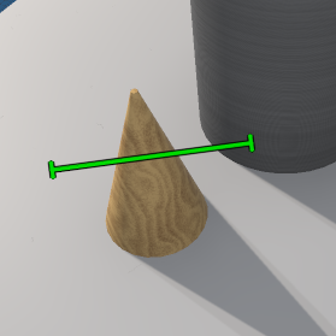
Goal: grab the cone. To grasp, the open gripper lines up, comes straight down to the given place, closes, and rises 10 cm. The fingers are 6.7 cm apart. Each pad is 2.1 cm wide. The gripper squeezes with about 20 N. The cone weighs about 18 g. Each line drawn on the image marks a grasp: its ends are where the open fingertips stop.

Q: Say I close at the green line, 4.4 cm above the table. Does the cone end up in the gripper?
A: Yes
